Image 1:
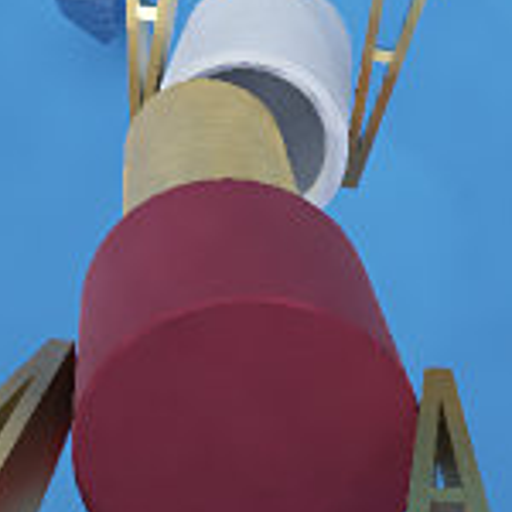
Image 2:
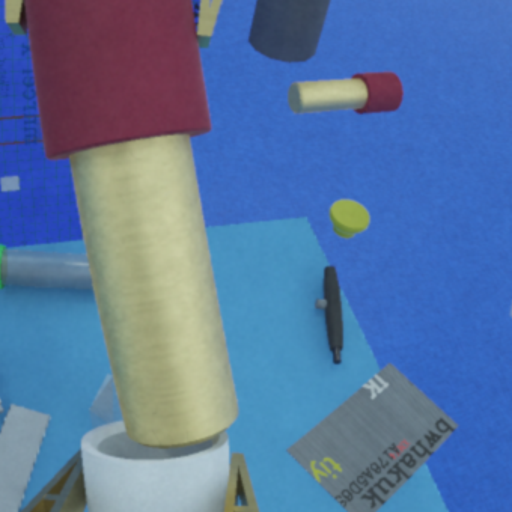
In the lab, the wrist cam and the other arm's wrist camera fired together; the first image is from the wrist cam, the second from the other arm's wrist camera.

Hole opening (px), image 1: [246, 147]
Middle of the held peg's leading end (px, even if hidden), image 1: [203, 153]
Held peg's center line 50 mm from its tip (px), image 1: [221, 279]
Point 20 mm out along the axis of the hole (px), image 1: [234, 200]
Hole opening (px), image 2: [154, 438]
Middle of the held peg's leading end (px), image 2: [183, 426]
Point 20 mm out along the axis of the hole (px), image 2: [149, 347]
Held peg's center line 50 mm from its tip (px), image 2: [137, 195]
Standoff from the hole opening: 2.3 mm
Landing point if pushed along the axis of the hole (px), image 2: [184, 436]
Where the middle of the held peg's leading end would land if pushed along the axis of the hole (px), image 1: [205, 147]
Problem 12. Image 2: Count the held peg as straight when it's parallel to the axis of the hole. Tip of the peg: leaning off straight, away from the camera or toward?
Away
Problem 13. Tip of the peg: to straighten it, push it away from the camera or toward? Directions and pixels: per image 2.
Toward
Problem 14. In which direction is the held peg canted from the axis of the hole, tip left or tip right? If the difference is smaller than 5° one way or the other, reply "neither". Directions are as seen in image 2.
Right
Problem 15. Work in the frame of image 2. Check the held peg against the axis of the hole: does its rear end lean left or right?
Left
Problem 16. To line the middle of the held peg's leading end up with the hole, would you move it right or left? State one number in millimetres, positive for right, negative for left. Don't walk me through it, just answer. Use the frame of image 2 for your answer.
-6.5
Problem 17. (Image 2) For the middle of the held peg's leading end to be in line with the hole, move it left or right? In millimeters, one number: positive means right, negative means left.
-6.5
